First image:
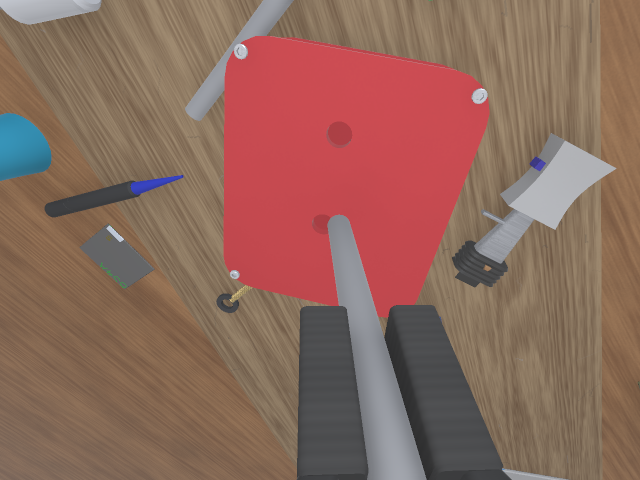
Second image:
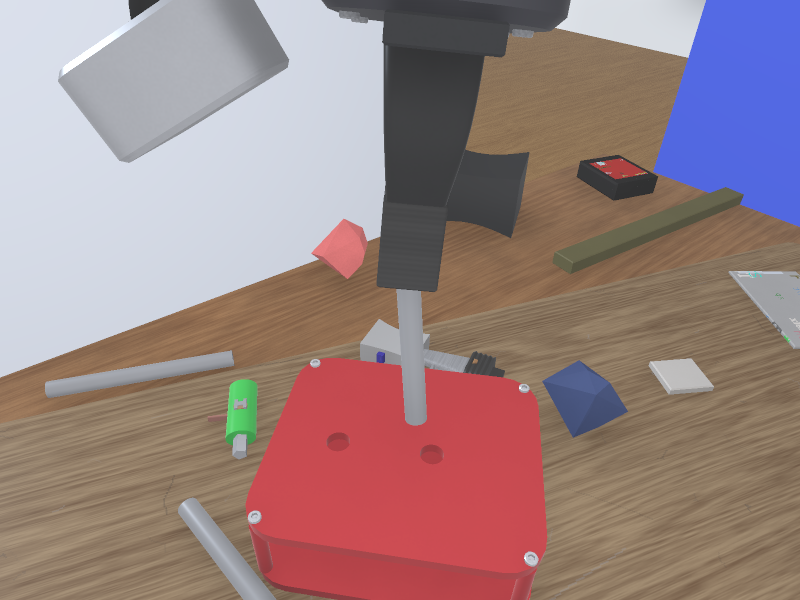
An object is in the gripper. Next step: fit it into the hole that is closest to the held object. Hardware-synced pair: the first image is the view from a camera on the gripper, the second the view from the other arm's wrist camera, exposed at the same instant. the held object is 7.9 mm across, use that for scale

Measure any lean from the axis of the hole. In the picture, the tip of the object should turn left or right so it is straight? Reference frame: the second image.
left

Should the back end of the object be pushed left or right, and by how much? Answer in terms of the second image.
Right, 6°

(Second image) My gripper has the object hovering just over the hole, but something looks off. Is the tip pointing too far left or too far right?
Too far right.

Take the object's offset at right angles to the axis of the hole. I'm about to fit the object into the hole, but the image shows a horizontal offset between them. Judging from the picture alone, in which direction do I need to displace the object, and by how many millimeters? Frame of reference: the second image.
Right, 7 mm.

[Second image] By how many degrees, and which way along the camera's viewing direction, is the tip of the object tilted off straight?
11° toward the camera

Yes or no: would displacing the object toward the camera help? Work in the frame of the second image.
Yes

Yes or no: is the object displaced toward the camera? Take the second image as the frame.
No

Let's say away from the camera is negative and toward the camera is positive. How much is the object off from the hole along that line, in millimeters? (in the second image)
-7 mm
